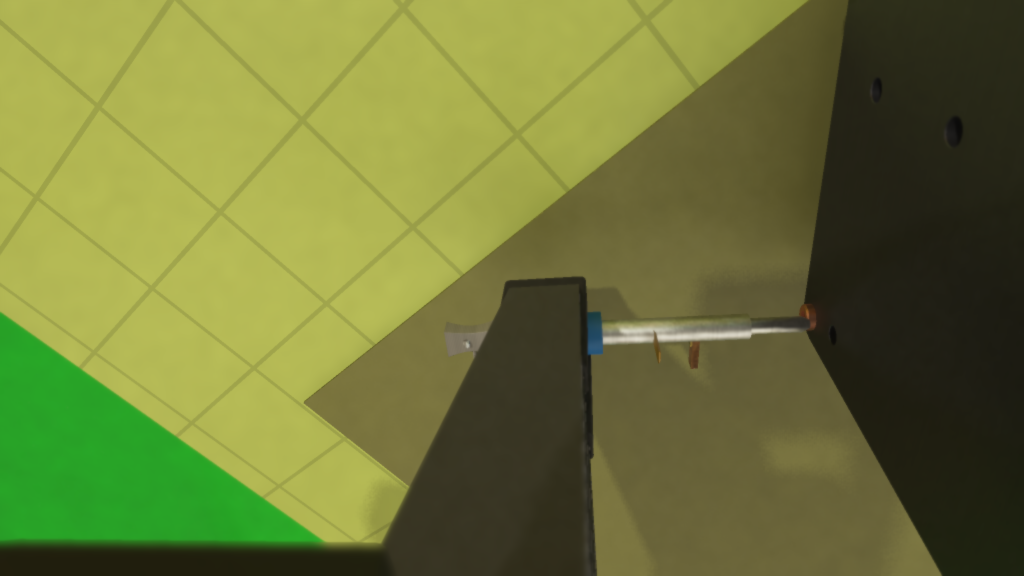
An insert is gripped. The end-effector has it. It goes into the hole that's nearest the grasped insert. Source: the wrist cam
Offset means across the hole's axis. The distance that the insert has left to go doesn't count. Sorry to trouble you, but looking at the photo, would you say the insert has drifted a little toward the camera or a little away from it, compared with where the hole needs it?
away
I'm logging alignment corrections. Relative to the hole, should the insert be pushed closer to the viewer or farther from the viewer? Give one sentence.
It should be pushed closer to the viewer.
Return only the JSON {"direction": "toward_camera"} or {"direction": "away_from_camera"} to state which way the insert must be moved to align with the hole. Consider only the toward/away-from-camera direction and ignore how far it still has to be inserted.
{"direction": "toward_camera"}
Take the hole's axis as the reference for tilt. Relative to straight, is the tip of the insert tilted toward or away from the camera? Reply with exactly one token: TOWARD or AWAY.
AWAY
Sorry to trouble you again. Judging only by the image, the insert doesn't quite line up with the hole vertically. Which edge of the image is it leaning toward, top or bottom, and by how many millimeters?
Top, 3 mm
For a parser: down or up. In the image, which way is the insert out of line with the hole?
up
